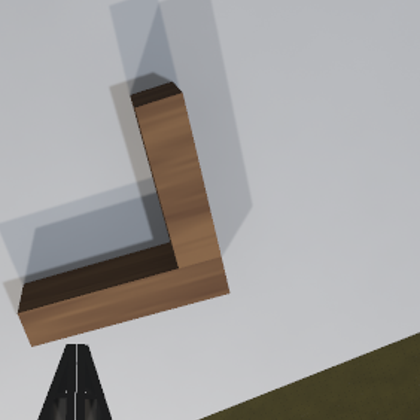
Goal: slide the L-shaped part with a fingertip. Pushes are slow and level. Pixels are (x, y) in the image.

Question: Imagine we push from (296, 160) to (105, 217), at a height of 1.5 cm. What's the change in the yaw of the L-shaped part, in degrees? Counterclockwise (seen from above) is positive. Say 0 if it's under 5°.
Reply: 26
